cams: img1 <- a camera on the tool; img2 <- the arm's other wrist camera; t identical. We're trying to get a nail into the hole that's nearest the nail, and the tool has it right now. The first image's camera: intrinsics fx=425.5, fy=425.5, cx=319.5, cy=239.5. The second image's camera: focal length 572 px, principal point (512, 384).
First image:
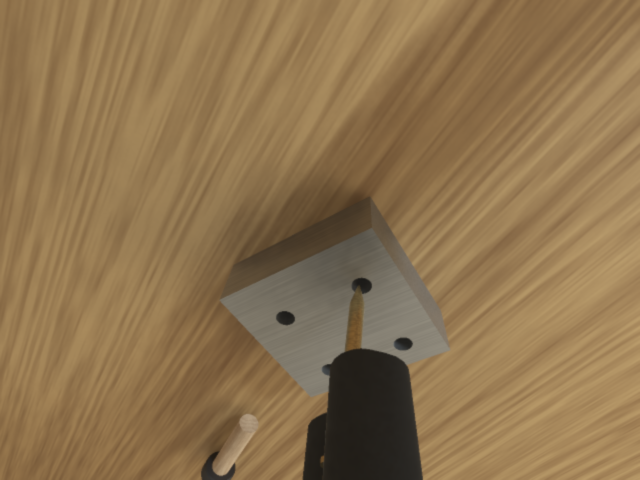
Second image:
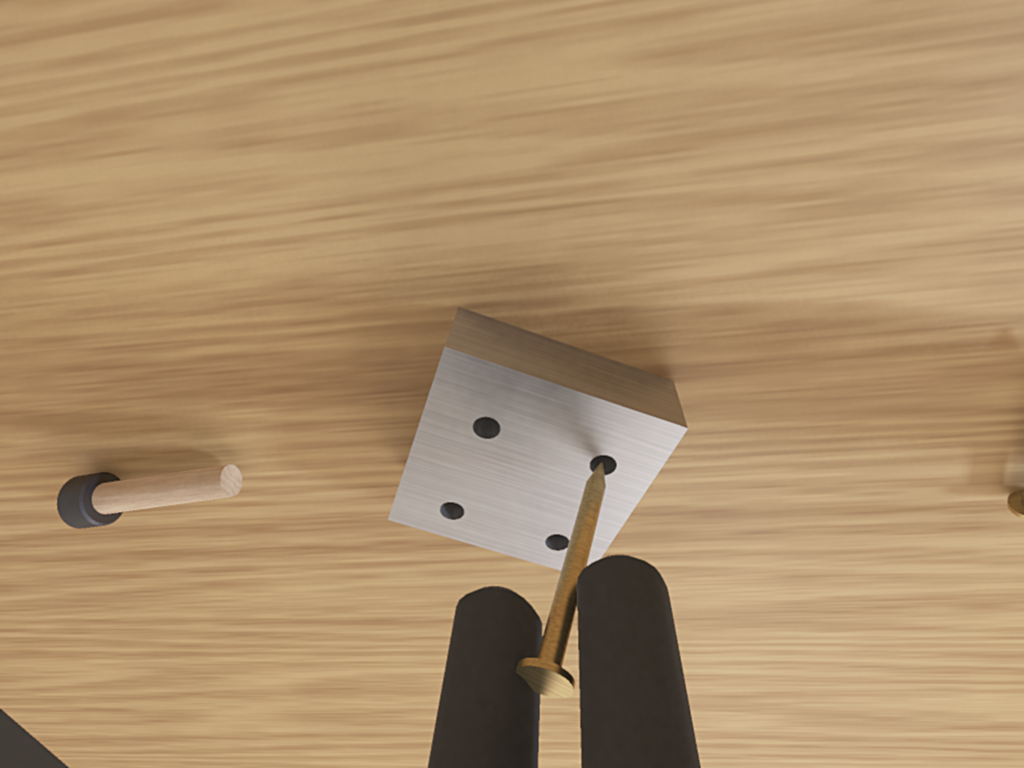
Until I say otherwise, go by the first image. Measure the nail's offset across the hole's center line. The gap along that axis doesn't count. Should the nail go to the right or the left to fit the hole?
It should go to the right.
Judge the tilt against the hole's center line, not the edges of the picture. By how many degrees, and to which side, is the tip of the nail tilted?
5° to the right
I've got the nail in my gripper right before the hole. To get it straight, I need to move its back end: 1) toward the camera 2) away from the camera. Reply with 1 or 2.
1
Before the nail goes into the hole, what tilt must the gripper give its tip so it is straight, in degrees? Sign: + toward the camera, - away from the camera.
-14°
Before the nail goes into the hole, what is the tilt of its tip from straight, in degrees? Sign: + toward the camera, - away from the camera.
+14°
